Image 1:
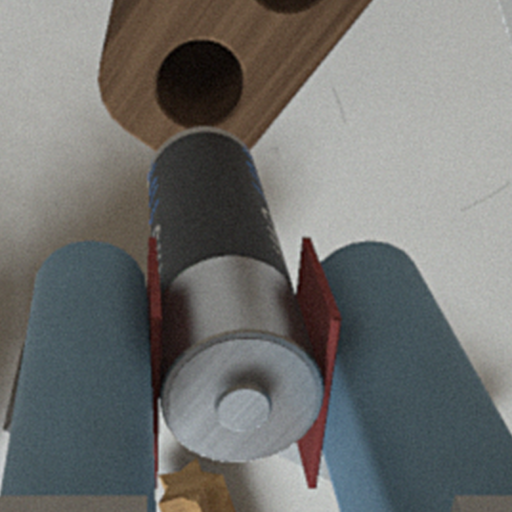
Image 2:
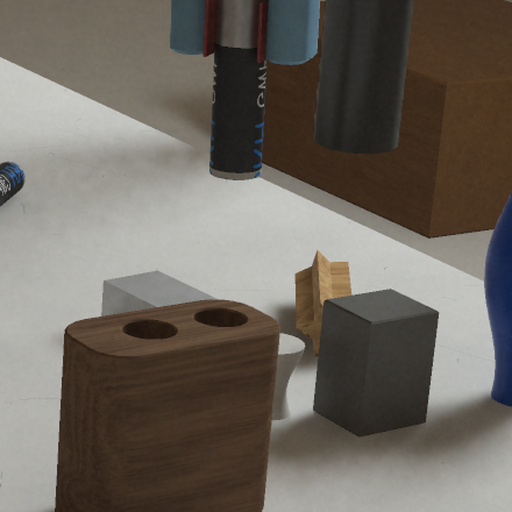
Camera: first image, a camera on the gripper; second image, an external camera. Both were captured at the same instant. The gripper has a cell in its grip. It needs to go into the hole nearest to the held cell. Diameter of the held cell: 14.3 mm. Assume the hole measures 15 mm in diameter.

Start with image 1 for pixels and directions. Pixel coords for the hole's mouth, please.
[200, 84]

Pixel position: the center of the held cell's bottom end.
[201, 178]

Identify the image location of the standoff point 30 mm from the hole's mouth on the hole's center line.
[206, 147]

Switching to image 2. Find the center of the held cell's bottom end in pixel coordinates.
[235, 174]

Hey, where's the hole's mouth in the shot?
[220, 317]

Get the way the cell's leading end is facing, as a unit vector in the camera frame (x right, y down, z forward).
[-0.02, 0.94, 0.33]

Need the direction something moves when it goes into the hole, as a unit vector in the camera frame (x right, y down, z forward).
[-0.05, 0.94, 0.35]

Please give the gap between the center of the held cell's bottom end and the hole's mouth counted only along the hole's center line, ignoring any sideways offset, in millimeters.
42

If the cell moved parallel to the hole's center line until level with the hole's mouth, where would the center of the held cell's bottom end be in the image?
[223, 318]

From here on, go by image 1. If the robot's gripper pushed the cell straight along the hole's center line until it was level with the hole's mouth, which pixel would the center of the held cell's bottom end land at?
[193, 81]

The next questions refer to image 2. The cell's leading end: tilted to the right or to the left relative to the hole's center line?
right

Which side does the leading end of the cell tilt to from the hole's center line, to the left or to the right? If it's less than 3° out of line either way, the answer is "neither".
neither

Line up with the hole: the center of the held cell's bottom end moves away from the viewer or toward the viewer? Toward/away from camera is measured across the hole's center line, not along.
away

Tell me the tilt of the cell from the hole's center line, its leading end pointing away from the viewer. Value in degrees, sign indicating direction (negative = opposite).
-0.7

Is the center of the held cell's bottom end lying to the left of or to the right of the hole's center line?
right

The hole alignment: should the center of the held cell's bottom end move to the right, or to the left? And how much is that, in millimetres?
1 mm left
